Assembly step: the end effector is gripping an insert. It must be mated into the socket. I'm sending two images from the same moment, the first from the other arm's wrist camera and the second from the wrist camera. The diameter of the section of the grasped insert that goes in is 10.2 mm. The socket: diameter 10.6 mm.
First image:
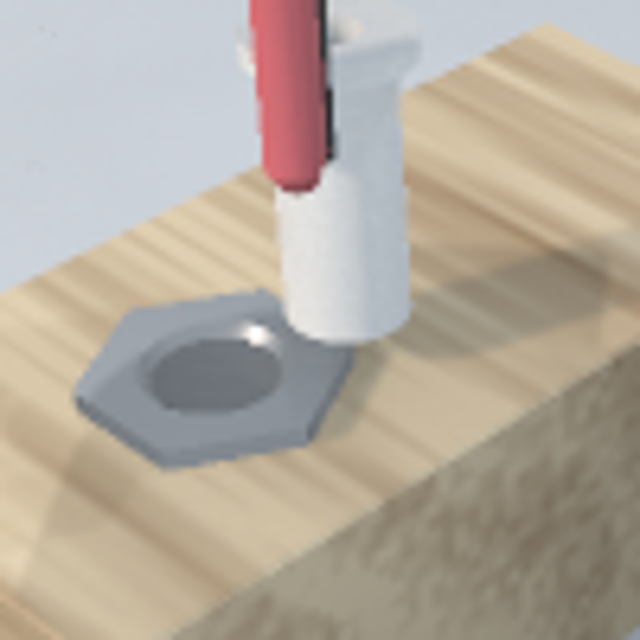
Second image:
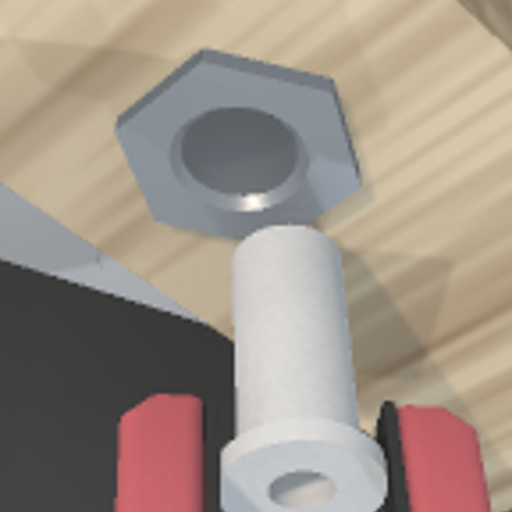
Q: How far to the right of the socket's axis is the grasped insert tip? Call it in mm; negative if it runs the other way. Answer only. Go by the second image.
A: 5.0
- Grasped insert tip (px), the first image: [349, 310]
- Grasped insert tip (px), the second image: [286, 262]
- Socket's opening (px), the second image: [238, 160]
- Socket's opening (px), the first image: [215, 366]
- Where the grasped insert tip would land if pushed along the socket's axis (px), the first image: [351, 332]
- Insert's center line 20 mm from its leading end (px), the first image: [332, 85]

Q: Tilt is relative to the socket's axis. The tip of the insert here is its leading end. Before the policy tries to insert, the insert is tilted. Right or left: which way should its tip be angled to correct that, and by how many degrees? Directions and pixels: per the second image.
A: Right, 5 degrees

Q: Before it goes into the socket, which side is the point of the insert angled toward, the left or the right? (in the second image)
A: It's angled toward the left.
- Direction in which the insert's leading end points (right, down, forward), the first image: [-0.02, 0.81, 0.58]
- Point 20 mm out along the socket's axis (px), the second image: [221, 333]
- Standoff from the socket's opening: 2.2 mm

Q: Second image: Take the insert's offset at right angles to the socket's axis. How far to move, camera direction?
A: 10.4 mm toward the camera.

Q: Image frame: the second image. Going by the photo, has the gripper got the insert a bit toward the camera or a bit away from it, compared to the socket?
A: A bit away from the camera, 10.4 mm.
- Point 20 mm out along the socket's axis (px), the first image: [184, 153]
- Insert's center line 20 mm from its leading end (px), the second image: [298, 442]
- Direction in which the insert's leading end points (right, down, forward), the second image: [0.01, -0.70, 0.71]
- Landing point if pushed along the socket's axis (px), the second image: [287, 245]

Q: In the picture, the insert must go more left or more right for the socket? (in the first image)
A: More left

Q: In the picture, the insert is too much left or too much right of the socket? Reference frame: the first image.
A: Too much right
